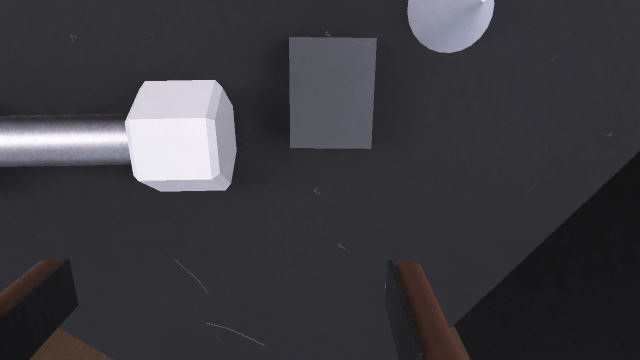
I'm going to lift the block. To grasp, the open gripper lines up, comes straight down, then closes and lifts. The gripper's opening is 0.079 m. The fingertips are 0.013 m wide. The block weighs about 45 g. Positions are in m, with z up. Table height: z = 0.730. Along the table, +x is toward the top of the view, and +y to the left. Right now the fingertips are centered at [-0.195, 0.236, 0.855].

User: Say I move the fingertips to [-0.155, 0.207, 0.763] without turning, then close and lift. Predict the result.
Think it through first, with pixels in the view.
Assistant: Open fingertips: [242, 84] and [425, 85]
Their height above the table: 0.033 m
Way in: clear.
Between the pads: nothing. They close 0.006 m short of it.
Answer: The fingers miss it, and close on air.

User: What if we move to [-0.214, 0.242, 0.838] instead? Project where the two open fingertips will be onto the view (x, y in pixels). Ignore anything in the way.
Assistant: [95, 307] and [353, 307]

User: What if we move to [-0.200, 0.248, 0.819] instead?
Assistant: [98, 237] and [332, 238]
